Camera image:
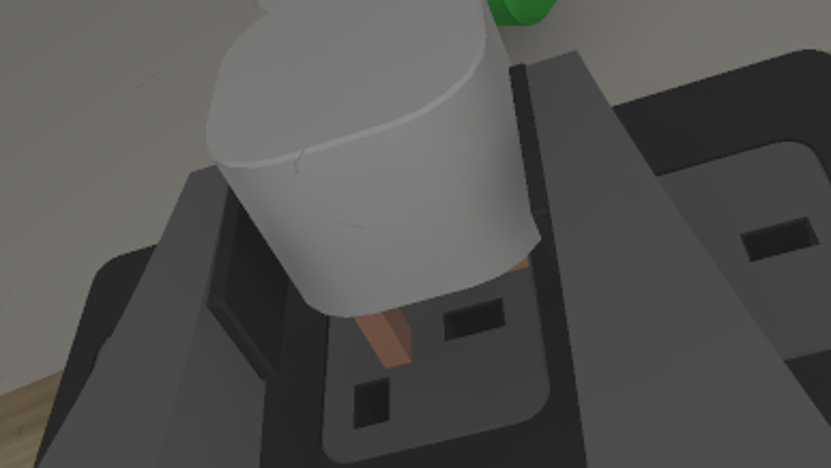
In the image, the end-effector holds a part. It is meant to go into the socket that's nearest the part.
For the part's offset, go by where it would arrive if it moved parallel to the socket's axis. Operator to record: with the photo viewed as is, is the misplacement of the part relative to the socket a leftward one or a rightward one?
Rightward
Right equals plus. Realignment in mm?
-7.7 mm
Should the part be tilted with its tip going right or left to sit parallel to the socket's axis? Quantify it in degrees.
0°
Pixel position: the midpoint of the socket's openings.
(428, 331)
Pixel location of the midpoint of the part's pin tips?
(457, 278)
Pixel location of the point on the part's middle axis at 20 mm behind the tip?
(410, 186)
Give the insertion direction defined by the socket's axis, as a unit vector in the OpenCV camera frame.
[0.37, 0.74, 0.57]
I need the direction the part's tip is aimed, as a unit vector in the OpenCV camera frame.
[0.37, 0.74, 0.57]
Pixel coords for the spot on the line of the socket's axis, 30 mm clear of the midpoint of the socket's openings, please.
(354, 198)
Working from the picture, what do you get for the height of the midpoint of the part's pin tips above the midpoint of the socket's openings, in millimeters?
8.0
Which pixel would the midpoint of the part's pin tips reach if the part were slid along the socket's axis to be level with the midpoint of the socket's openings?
(474, 311)
